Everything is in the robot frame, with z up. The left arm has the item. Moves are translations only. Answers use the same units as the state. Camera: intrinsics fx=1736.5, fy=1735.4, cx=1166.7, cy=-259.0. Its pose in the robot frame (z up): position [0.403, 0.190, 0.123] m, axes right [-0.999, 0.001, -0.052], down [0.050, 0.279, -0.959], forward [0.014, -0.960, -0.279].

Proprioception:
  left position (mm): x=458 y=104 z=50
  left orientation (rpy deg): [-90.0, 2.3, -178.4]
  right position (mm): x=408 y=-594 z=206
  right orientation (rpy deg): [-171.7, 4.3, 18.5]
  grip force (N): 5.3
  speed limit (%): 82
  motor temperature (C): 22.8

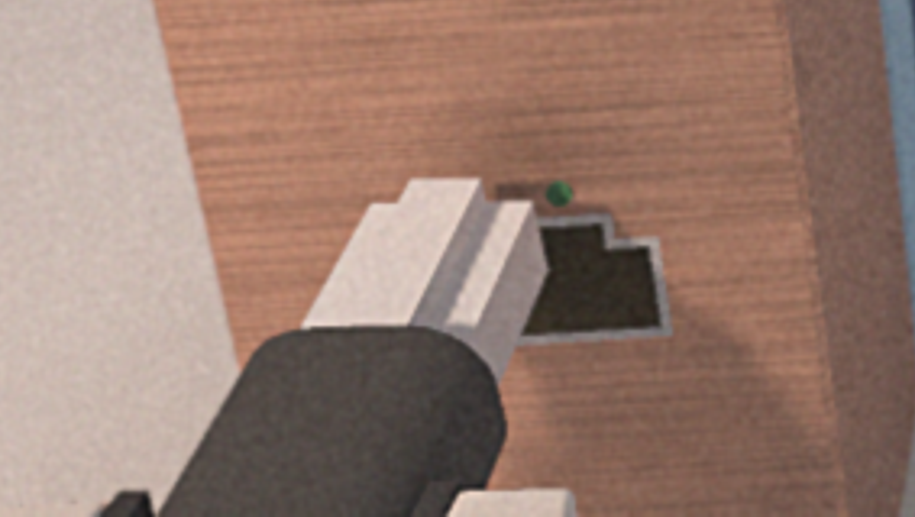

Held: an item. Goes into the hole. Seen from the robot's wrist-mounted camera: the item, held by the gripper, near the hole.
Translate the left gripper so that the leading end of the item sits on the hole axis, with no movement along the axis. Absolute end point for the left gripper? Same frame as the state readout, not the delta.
x=452 y=104 z=41
